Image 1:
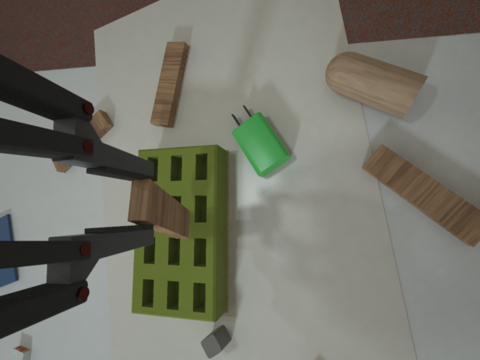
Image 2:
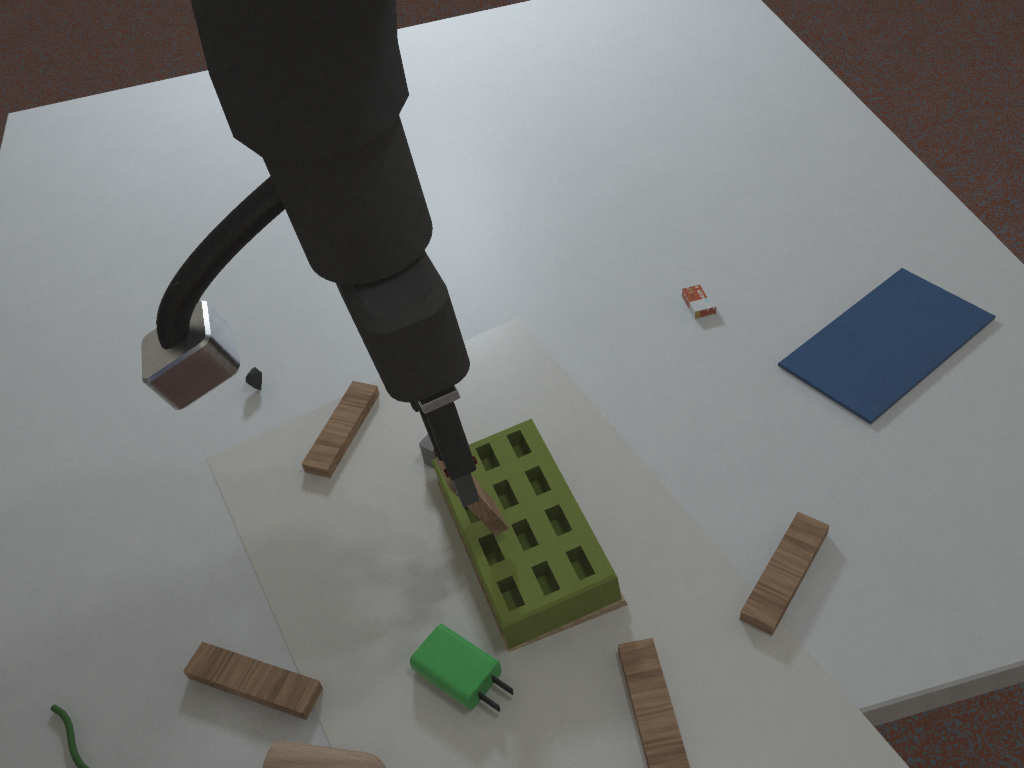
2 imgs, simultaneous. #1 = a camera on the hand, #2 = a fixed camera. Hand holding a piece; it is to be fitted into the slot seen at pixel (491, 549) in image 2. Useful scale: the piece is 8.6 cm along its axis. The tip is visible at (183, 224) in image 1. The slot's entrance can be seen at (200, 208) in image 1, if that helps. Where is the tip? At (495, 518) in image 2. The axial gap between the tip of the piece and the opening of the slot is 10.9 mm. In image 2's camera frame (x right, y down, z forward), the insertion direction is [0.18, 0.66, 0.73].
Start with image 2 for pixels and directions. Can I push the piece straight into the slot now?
Not yet. Swing the piece's tail end 10° to the right and 12° further from the camera, pivoting on its tip. Turn it 2° clockwise, as seen from its tail end. Move the piece 9 mm to the left and 13 mm nearer to the camera. Then push it straight in.

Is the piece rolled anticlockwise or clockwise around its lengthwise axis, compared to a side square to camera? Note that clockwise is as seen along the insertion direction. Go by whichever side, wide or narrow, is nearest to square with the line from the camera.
Clockwise
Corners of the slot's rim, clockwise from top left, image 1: (195, 195), (206, 195), (206, 222), (194, 222)
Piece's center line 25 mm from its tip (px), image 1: (174, 219)
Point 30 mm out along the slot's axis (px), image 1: (184, 208)
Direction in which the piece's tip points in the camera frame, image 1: [0.07, 0.30, 0.95]
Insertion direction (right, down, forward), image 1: [0.27, 0.11, 0.96]
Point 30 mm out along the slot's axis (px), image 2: (481, 522)
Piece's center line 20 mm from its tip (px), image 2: (485, 508)
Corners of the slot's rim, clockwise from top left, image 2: (477, 538), (492, 532), (505, 559), (489, 566)
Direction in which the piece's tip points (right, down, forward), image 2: [0.29, 0.44, 0.85]
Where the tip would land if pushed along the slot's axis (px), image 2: (498, 528)
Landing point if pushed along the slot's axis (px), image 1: (189, 224)
